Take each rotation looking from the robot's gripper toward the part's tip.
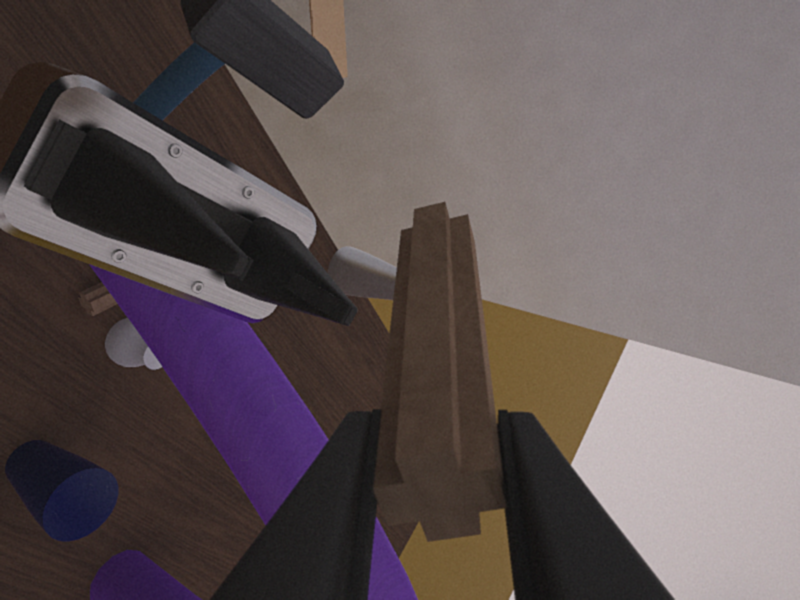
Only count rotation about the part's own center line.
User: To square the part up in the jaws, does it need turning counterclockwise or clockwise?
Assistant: Clockwise

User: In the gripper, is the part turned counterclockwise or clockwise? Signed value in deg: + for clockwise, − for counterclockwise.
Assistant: -14
